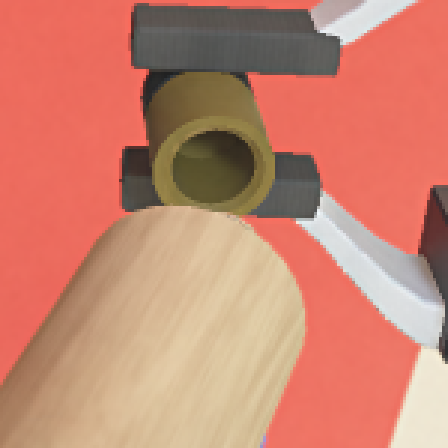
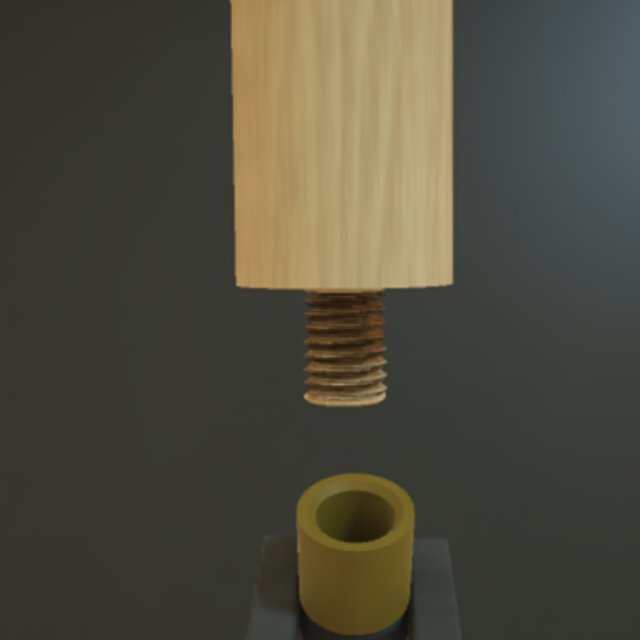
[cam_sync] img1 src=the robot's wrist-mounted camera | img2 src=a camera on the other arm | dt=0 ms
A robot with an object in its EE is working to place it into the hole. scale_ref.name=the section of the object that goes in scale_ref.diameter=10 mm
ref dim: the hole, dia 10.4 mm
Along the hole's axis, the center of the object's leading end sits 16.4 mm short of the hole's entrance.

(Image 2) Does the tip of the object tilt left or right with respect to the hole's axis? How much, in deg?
right, 1 deg
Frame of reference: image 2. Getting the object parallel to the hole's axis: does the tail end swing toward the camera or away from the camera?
toward
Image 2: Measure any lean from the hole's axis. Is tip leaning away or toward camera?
toward
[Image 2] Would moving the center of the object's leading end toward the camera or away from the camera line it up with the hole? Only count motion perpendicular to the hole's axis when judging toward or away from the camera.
toward
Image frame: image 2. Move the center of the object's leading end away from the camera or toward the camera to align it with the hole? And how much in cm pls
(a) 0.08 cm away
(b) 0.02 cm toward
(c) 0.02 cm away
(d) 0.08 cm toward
d
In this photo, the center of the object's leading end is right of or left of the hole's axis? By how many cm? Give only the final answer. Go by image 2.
left, 0.14 cm
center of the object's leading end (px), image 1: (222, 247)
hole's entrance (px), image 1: (214, 171)
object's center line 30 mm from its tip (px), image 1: (143, 393)
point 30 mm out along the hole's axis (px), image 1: (245, 301)
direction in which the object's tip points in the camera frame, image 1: [0.39, -0.46, 0.80]
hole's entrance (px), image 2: (355, 509)
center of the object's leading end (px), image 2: (345, 398)
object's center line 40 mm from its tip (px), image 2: (341, 45)
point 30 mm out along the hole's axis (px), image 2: (358, 297)
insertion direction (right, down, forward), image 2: [-0.01, 0.86, 0.51]
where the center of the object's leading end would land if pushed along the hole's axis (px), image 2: (345, 505)
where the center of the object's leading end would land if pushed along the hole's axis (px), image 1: (206, 180)
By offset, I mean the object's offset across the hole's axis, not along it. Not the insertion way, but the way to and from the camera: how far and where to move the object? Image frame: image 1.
1.1 mm closer to the camera
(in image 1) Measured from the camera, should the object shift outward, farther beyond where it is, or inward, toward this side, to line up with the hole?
Inward
